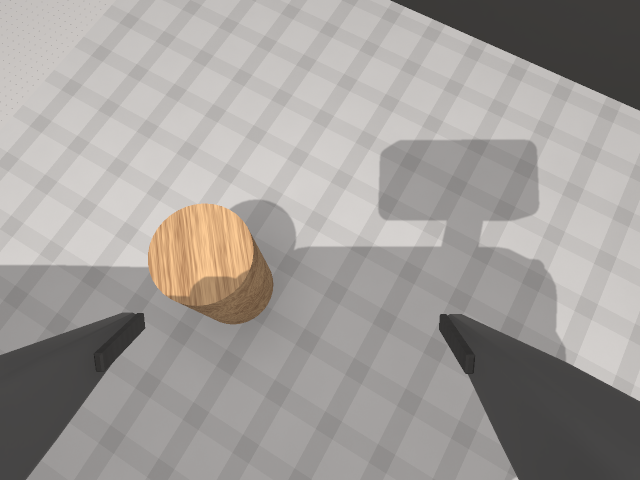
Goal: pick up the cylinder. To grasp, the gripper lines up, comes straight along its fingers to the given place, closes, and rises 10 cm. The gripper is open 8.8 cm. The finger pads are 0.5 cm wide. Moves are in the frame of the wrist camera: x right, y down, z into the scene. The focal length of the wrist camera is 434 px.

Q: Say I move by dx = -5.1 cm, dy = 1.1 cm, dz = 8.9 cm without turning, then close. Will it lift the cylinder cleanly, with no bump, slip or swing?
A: No

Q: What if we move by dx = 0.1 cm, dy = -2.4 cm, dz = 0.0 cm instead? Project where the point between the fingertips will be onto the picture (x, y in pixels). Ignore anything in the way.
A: (293, 242)

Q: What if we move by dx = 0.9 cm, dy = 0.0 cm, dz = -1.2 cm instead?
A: (321, 329)

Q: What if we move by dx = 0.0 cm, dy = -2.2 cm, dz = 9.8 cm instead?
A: (303, 245)

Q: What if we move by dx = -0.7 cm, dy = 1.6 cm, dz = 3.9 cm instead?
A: (278, 344)

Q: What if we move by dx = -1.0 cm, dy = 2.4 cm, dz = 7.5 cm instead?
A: (281, 341)

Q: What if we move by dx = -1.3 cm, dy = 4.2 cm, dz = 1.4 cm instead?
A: (255, 438)

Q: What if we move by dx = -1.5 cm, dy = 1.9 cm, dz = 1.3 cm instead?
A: (248, 372)
